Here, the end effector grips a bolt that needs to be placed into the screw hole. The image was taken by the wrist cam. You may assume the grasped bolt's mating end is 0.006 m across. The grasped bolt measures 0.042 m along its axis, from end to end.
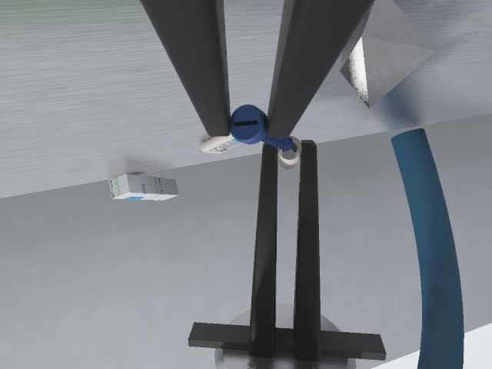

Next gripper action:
Tilt the bolt's back end 18° right, pivoting on its tip. Shift the bolt 1.2 mm right. Then slide it straight in.

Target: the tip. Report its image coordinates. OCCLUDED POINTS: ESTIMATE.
x=287, y=144

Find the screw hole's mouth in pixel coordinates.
x=289, y=147

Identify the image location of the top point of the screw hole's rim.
x=289, y=140

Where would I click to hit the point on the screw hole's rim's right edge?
x=297, y=147

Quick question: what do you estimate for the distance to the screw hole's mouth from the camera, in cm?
15.5 cm

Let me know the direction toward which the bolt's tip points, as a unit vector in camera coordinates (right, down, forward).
[0.41, 0.05, 0.91]

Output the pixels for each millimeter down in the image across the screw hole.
2.3

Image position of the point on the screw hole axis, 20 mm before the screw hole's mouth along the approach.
x=290, y=139

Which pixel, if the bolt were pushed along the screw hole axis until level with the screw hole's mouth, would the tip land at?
x=286, y=148

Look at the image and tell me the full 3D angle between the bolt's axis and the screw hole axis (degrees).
18°
